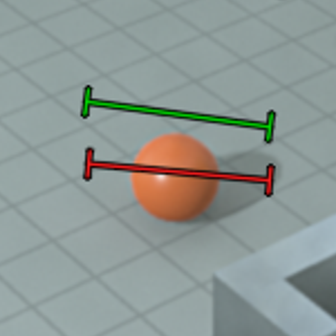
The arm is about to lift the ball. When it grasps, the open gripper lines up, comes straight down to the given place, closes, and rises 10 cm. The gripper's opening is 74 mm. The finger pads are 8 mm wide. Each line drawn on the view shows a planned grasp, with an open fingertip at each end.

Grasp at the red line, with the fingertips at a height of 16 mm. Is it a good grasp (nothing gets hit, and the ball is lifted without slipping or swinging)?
Yes.
